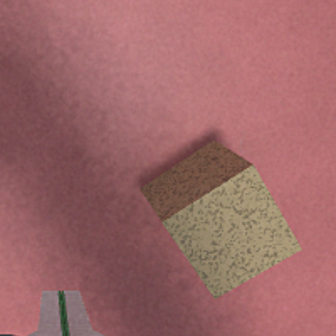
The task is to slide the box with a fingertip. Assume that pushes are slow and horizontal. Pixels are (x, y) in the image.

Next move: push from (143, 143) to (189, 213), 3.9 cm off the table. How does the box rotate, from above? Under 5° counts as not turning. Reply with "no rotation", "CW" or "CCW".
CCW
